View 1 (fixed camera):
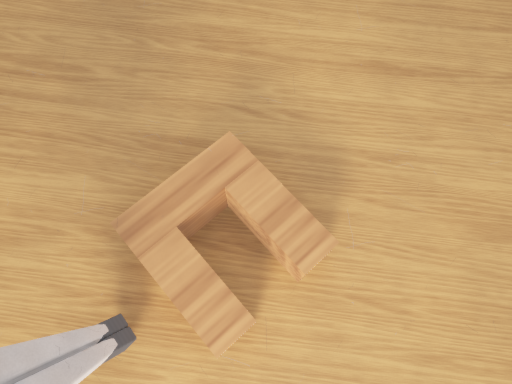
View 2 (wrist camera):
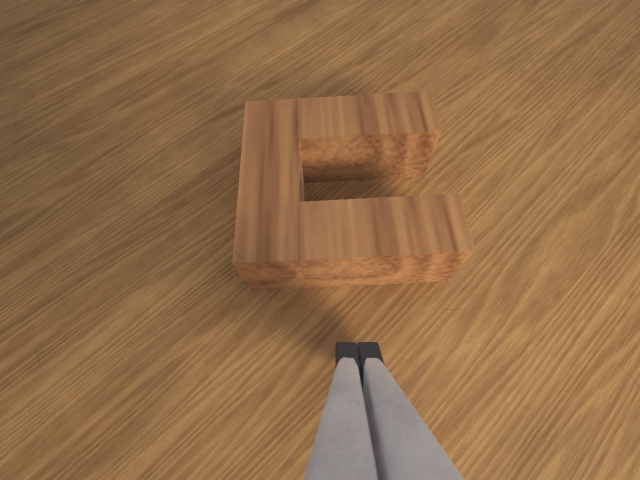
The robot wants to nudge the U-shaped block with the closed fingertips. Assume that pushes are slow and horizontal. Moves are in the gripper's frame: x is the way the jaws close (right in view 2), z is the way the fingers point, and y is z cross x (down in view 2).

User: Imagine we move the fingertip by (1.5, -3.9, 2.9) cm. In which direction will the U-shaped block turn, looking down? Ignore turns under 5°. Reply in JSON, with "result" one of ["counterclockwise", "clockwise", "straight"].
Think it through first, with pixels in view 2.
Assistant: The push goes from (356, 357) to (386, 247).
In view 2, it goes mostly up.
The center of mass is at (332, 189). Projected to the push's height, it's at (332, 198).
The push's line passes right of the center of mass.
Pushing up, right of the center of mass, turns it counterclockwise.
Answer: {"result": "counterclockwise"}

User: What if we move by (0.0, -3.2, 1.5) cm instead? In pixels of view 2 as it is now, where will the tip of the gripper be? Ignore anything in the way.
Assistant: (354, 270)
